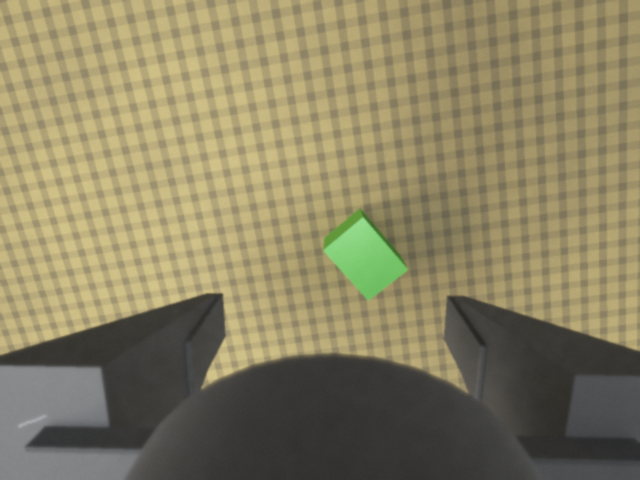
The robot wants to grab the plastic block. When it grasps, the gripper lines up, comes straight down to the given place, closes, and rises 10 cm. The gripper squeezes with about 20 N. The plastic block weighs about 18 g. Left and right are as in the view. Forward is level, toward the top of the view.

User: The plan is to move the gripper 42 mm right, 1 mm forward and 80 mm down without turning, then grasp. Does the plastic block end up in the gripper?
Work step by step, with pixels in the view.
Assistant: Open fingertips: (345, 248) and (489, 249)
Their height above the table: 12 mm
Way in: a finger hits the plastic block at (342, 240).
Answer: No
